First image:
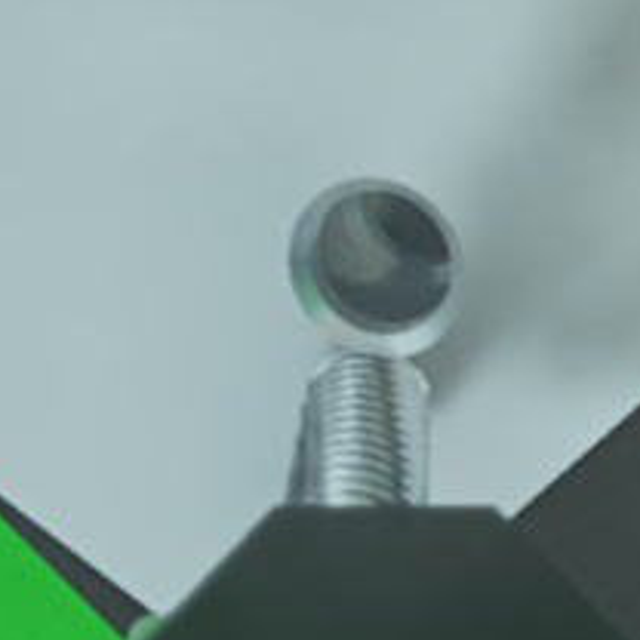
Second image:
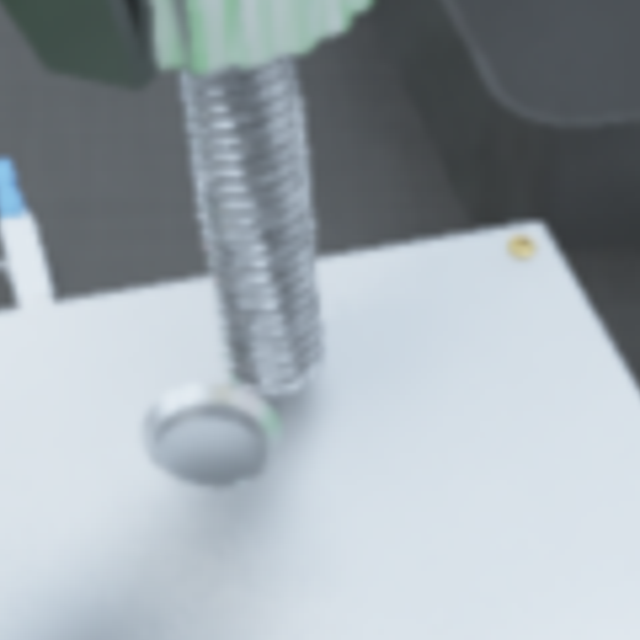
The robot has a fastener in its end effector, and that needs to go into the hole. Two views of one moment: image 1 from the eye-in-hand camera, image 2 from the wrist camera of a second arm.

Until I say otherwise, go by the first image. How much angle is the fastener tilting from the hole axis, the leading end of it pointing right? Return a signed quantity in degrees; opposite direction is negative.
-12
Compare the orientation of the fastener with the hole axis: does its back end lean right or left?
right
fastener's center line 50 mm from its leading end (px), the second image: (239, 76)
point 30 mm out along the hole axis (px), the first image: (298, 381)
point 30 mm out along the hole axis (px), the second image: (221, 287)
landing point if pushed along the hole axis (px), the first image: (373, 393)
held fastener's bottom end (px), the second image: (274, 363)
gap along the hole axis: 3 mm
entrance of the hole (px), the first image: (375, 271)
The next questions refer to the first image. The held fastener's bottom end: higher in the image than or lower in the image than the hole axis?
lower
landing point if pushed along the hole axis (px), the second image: (273, 377)
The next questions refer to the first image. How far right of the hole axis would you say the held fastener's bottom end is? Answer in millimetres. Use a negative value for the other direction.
0
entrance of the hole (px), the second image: (212, 434)
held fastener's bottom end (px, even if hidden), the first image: (367, 403)
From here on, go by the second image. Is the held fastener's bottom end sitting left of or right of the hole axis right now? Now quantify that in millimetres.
right, 9 mm
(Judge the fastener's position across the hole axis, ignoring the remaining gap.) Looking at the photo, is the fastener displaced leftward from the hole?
No
